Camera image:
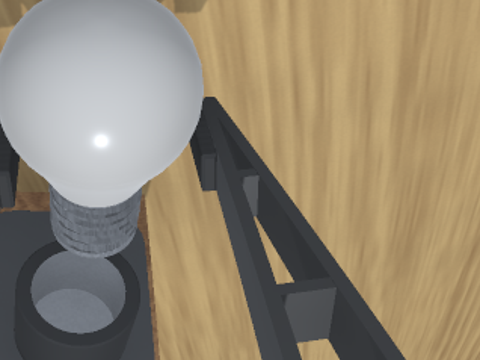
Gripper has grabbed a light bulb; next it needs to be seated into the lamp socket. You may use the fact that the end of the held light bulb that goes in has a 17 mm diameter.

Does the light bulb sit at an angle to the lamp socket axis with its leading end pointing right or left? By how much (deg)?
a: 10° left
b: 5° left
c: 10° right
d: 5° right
d
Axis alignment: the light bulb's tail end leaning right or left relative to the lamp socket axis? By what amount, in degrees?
Left, 5°
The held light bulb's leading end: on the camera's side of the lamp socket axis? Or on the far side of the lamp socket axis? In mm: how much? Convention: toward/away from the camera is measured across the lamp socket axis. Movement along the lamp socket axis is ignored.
Far side, 10.3 mm
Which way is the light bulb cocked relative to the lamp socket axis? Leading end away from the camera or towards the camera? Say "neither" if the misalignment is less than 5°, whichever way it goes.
neither
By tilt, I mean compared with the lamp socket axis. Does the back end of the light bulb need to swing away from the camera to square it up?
No
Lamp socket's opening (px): (78,290)
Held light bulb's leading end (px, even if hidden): (94,223)
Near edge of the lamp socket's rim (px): (70,332)
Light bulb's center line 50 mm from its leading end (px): (101,23)
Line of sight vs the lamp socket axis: 28°
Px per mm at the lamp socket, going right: 5.1
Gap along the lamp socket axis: 8.8 mm
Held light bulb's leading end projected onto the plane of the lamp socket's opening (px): (89,247)
